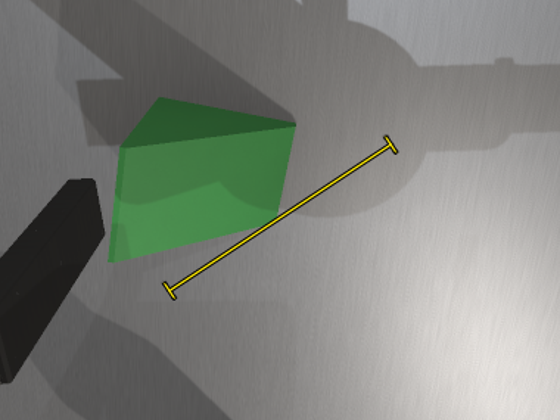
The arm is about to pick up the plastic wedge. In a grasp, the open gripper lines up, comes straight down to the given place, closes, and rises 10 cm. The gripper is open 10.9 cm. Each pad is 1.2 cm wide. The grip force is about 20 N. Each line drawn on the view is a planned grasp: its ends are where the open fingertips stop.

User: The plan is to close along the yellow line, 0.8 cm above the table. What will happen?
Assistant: It slips out of the fingers as they lift.
